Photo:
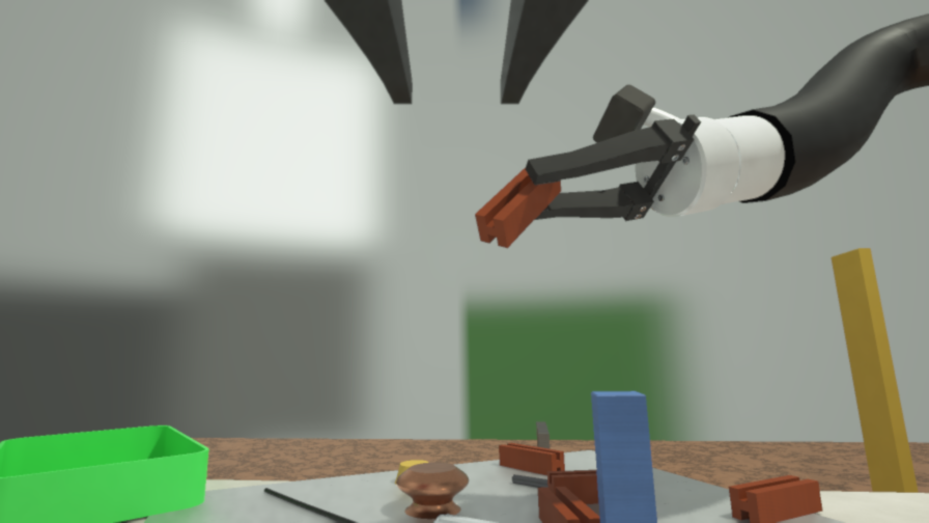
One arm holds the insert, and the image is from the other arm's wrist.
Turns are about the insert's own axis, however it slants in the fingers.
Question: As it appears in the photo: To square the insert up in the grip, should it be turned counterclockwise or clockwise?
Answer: Clockwise

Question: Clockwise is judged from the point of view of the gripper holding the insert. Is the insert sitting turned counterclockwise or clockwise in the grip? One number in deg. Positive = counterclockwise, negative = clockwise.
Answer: -24
